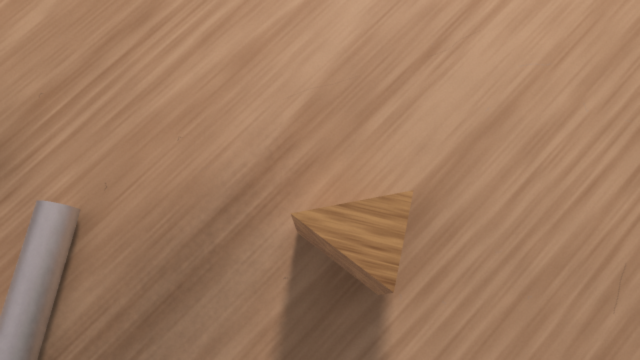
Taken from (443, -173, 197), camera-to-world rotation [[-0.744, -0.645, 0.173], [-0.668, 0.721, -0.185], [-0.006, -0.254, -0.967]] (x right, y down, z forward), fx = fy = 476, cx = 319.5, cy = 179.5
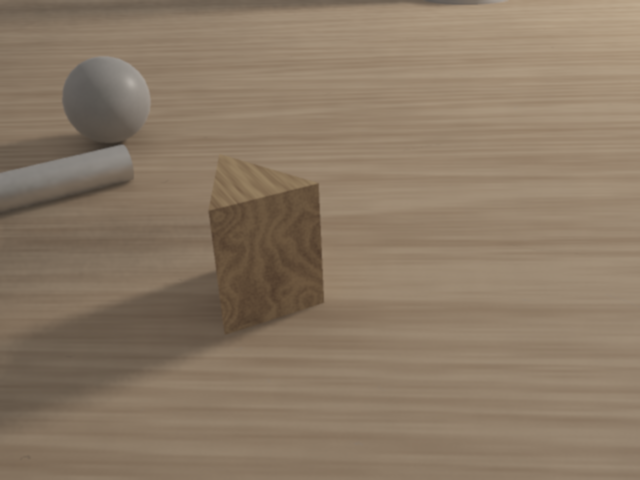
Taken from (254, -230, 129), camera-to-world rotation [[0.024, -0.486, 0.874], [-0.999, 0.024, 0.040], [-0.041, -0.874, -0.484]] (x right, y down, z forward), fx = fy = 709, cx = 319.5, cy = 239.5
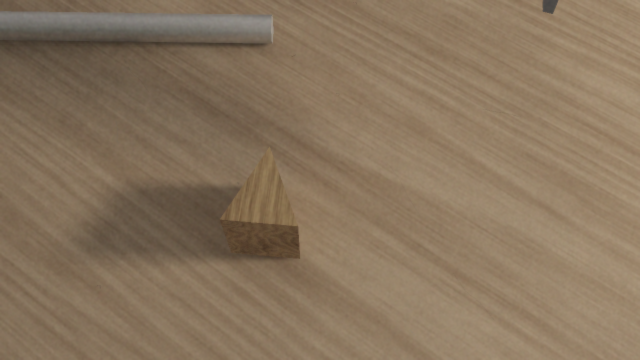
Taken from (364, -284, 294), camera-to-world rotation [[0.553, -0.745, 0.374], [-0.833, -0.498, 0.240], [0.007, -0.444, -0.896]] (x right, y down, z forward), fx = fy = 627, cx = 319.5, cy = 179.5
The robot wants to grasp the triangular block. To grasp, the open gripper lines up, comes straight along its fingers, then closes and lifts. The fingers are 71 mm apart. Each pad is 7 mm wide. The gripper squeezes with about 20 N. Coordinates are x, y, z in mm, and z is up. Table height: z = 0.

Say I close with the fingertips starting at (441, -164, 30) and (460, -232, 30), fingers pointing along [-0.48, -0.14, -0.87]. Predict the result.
It's held firmly, and lifts cleanly.
